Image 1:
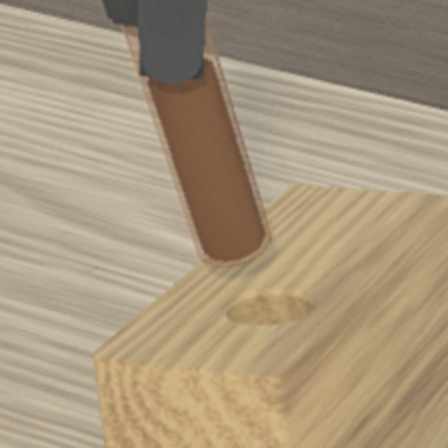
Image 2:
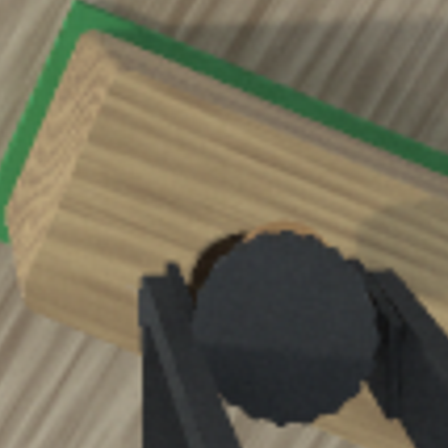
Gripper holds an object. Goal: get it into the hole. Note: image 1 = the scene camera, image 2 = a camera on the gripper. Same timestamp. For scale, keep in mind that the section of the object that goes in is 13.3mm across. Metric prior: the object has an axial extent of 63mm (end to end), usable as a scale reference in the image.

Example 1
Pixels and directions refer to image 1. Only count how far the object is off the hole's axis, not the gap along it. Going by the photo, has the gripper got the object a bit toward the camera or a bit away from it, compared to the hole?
A bit away from the camera, 3.2 mm.
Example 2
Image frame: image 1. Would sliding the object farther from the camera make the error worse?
Yes
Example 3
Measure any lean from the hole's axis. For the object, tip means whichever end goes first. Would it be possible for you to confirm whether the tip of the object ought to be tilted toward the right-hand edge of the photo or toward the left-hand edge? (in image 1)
It ought to be tilted toward the left-hand edge.
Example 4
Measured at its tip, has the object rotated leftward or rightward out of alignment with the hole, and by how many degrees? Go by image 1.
Rightward, 10.2°
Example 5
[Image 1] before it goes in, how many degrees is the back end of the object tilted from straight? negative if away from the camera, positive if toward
+11.8°
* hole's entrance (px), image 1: [269, 306]
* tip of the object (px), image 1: [236, 248]
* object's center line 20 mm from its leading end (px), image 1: [205, 150]
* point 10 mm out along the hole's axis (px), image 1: [264, 252]
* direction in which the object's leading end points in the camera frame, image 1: [0.21, 0.74, 0.64]
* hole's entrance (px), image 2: [246, 290]
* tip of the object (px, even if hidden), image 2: [285, 273]
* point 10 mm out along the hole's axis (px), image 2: [261, 311]
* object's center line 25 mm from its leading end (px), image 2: [284, 292]
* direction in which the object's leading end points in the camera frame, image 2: [0.19, 0.10, 0.98]
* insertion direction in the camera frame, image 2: [-0.02, -0.07, 1.00]
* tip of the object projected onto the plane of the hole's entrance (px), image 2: [268, 253]
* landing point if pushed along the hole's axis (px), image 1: [241, 302]
